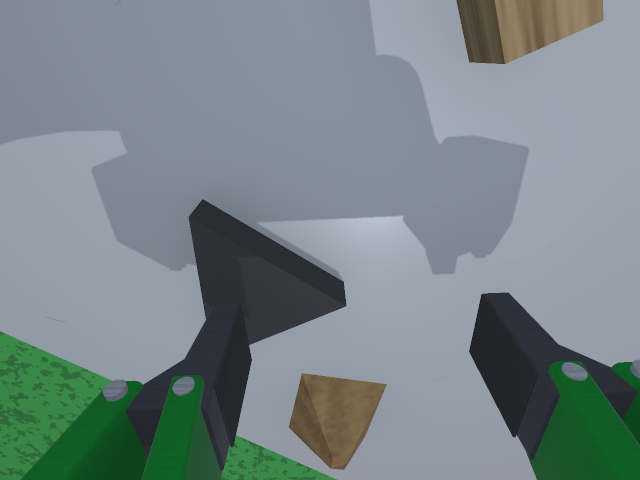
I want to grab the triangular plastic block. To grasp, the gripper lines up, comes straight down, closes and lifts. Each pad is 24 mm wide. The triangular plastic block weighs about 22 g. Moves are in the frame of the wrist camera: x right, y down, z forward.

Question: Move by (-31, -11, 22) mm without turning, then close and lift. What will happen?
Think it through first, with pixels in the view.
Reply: Open fingertips: (179, 287) and (367, 279)
Their height above the table: 5 mm
Way in: clear.
The fingers overlap it by 10 mm from their tips.
Width at the pads: 51 mm
Once gripped, the pads press on it head-on.
Weight: about 22 g
Center of mass: (254, 287), 6 mm horizontally from the middle of where it's gripped
The pads can hold that.
Answer: It's held firmly, and lifts cleanly.
